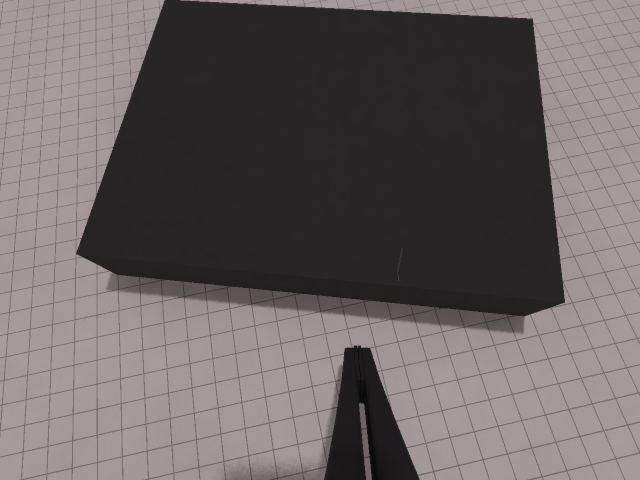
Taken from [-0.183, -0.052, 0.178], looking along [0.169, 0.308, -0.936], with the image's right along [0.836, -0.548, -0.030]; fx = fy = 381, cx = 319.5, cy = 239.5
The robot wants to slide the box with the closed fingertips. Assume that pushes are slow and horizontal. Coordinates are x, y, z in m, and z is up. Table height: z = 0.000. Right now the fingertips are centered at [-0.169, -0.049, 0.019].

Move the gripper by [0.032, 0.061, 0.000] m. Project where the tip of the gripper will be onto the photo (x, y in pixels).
[338, 202]

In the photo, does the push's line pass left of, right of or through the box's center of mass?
Through it

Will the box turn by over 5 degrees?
No.
